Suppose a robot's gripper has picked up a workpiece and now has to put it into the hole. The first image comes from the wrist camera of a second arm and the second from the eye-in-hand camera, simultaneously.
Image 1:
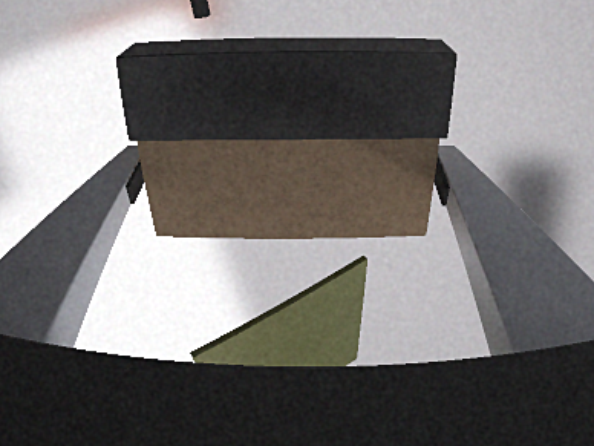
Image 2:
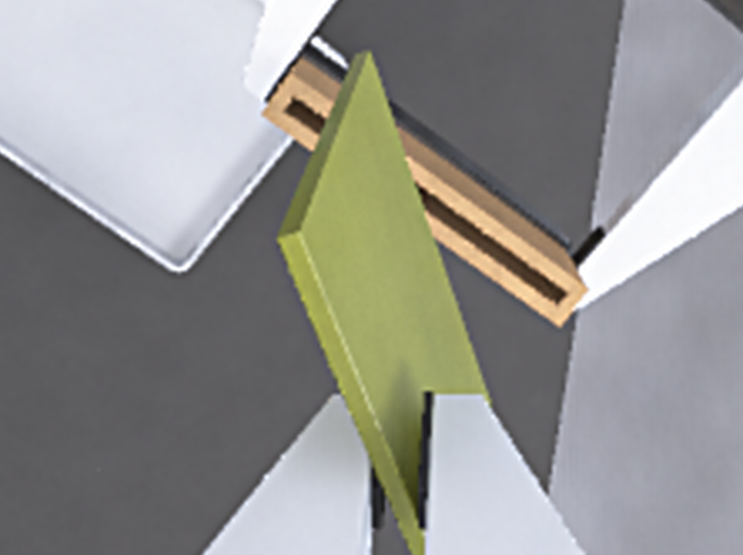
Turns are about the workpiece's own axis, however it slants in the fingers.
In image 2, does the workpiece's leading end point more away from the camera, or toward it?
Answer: Away
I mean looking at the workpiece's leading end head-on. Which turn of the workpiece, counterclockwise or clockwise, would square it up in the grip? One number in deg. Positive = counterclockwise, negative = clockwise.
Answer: 17
